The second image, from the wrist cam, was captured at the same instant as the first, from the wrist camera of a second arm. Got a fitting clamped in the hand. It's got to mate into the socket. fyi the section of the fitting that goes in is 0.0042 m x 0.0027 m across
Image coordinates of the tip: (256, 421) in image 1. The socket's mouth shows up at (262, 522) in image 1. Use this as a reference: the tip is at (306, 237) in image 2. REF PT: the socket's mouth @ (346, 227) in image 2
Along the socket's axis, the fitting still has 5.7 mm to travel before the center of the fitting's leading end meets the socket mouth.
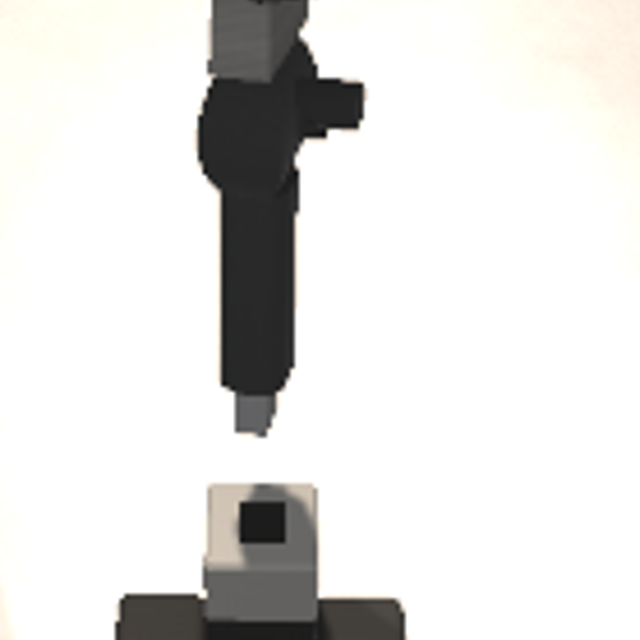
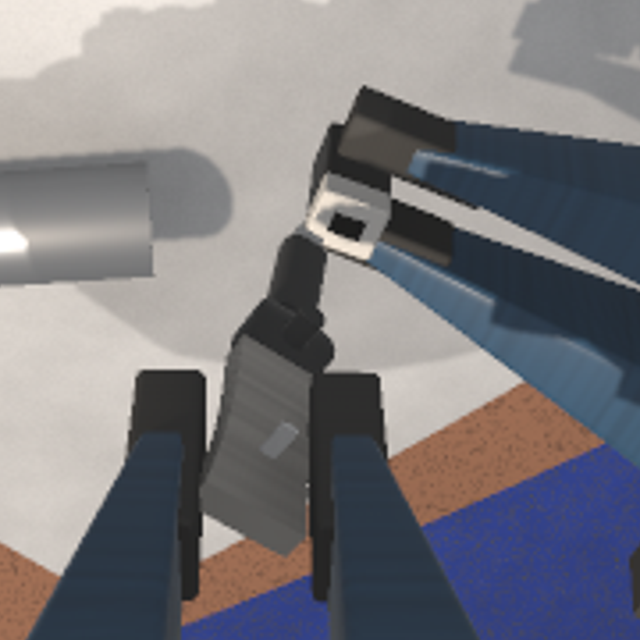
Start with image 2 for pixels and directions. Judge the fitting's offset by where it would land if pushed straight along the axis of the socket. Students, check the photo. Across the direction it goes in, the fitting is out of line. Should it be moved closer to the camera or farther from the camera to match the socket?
Farther
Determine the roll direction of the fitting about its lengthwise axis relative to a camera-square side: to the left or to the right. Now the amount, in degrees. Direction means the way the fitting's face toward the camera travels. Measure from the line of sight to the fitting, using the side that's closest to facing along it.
Can't tell exactly from this view: probably between 5 deg left and 30 deg right. I'd look again from closer, or from another side.
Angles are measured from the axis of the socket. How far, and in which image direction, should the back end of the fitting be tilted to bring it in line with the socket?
3° to the right
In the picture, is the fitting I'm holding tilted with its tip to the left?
No
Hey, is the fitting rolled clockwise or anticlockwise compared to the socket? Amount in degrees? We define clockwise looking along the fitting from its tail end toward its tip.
Unclear from this view: probably between 24 deg clockwise and 6 deg anticlockwise. I'd look again from closer, or from another side.
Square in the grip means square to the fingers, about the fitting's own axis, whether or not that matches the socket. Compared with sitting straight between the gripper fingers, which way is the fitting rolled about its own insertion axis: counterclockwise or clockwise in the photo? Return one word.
clockwise
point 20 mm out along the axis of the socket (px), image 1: (265, 317)
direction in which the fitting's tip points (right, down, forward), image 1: [-0.02, 0.78, 0.62]
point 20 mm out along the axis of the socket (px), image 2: (341, 302)
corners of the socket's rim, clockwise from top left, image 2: (335, 213), (365, 223), (357, 240), (328, 230)
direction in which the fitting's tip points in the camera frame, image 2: [0.12, -0.54, 0.83]
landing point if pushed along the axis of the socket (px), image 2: (308, 217)
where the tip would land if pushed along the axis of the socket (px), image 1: (256, 475)
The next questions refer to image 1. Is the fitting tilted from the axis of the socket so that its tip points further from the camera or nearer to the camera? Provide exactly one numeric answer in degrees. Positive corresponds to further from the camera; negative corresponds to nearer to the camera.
-3
